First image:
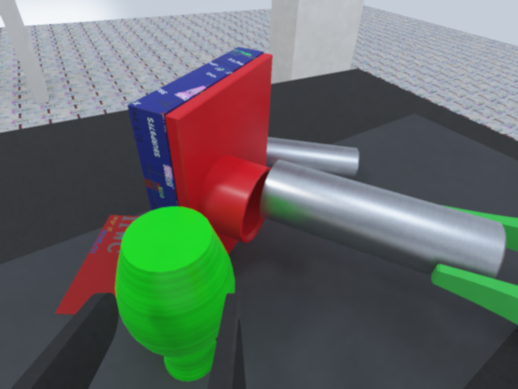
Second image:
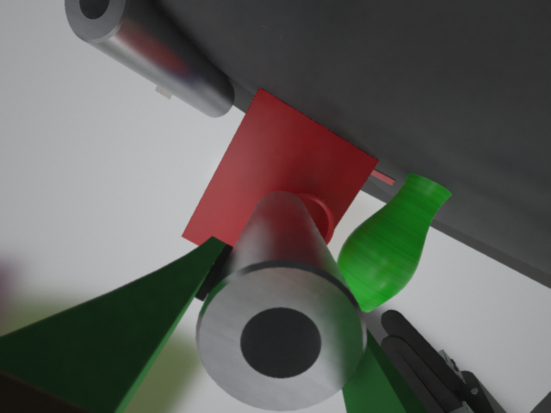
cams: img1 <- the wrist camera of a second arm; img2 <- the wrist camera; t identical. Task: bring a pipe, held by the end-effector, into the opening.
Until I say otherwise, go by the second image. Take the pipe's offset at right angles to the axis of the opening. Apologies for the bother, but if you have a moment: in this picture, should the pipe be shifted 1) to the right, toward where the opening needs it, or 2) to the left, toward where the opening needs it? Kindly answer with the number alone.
1
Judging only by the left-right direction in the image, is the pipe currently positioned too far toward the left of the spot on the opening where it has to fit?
Yes
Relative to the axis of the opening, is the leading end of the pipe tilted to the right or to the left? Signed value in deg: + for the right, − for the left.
0
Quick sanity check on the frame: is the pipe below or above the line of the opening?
Above
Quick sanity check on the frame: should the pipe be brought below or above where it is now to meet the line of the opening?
Below
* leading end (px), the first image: [272, 188]
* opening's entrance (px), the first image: [259, 205]
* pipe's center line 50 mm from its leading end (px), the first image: [354, 214]
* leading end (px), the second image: [280, 217]
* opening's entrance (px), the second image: [301, 225]
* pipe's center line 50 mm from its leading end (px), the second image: [280, 241]
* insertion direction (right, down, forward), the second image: [0.01, -0.20, 0.98]
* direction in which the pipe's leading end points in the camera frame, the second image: [0.01, -0.20, 0.98]
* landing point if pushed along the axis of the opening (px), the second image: [280, 217]
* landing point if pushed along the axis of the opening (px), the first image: [269, 187]
